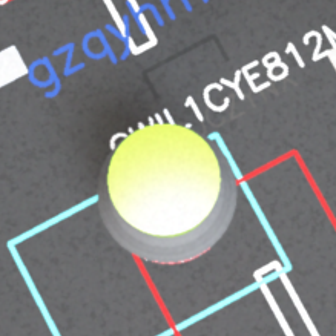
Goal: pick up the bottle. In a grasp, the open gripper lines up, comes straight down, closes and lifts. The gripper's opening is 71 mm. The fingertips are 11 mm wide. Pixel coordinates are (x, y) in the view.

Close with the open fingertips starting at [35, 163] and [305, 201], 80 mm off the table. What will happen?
It's held firmly, and lifts cleanly.
